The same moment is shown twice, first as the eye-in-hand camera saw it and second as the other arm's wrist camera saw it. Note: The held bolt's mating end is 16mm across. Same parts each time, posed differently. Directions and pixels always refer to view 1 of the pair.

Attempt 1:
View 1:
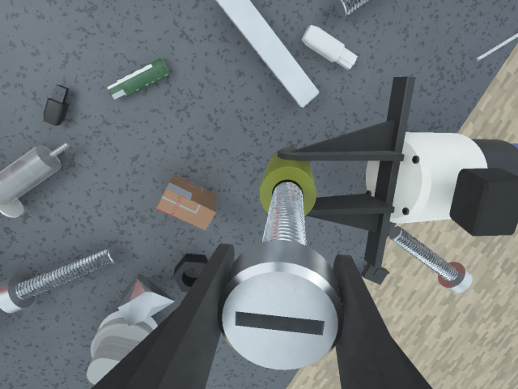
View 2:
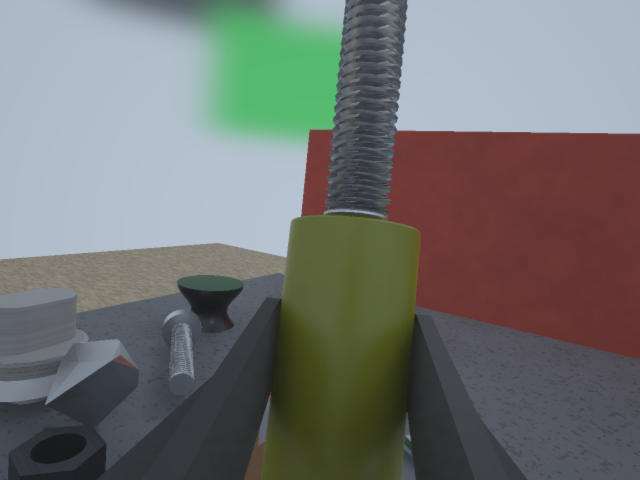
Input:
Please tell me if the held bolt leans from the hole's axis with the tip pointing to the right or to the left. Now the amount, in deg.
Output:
0°

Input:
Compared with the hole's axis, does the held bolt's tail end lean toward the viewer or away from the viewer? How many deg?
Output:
0°

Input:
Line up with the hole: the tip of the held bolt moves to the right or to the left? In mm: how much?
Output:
0.0 mm

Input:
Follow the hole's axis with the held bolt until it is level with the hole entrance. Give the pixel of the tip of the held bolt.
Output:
x=287, y=194

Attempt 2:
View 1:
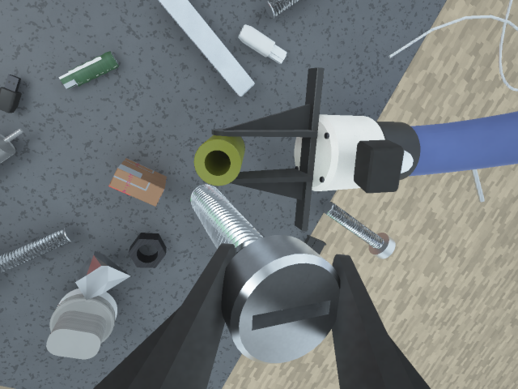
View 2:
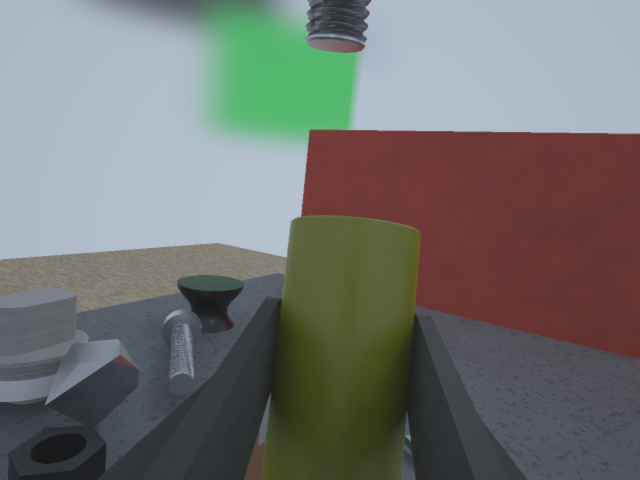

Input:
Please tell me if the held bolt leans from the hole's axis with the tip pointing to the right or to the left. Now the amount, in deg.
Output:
21° left

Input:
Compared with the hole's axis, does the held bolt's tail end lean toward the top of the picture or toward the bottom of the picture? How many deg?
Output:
0°

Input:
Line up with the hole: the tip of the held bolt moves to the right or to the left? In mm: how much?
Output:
1.2 mm right

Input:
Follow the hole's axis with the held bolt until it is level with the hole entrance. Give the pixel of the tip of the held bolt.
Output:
x=216, y=177

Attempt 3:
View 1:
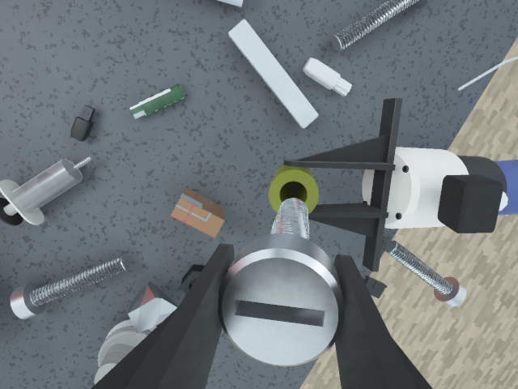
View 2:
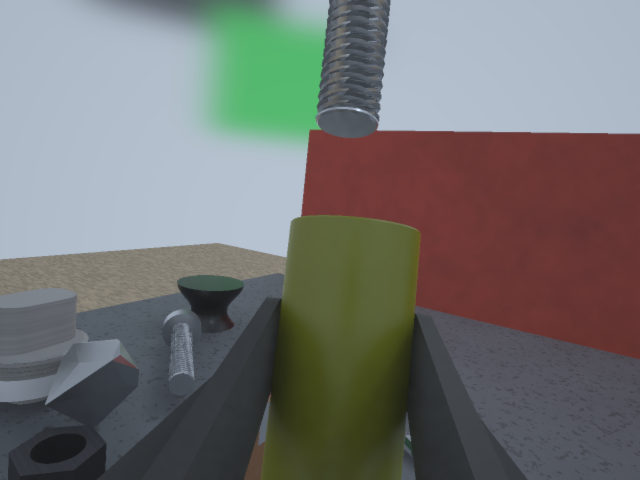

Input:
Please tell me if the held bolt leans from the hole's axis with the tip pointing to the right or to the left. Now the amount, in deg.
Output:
2° right

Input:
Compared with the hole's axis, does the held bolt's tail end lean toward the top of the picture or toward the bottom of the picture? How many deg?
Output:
0°

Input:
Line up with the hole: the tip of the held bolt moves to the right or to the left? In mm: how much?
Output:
0.2 mm right

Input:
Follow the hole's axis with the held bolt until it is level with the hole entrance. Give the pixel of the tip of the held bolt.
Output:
x=292, y=202

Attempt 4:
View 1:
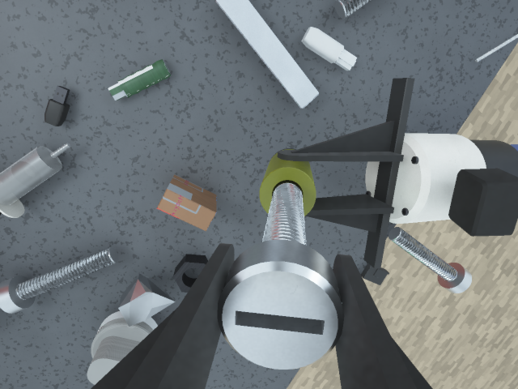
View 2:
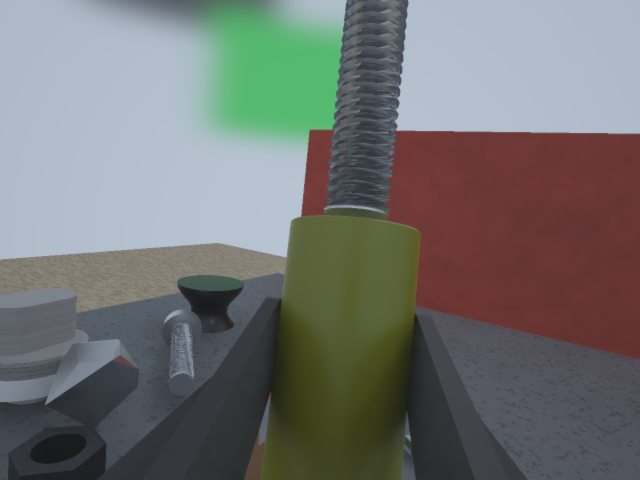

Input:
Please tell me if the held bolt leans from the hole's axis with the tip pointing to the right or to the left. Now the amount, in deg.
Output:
0°

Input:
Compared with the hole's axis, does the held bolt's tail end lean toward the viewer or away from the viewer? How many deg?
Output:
0°

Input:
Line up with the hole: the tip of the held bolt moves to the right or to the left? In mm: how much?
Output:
0.0 mm

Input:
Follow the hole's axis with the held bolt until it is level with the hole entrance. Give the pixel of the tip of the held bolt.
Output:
x=287, y=195

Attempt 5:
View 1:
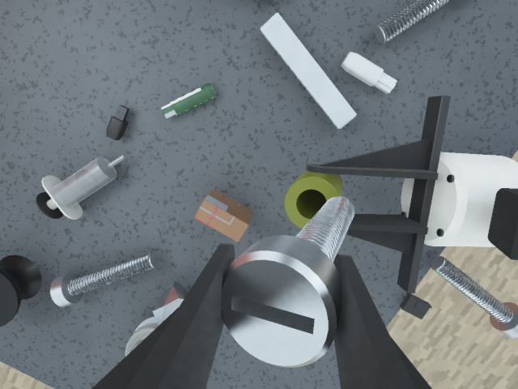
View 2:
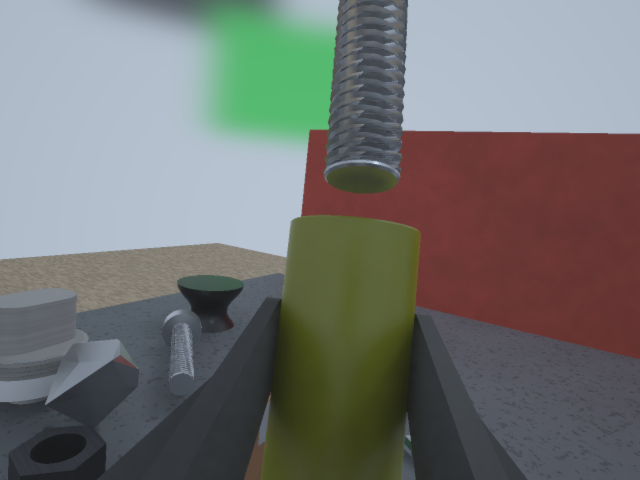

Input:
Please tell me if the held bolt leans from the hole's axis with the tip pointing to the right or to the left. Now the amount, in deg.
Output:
7° right

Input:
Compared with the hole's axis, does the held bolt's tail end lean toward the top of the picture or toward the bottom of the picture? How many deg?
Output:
1° down

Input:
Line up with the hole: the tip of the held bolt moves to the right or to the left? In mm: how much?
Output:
15.1 mm left

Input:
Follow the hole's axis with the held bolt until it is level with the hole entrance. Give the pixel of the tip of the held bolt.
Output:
x=339, y=207
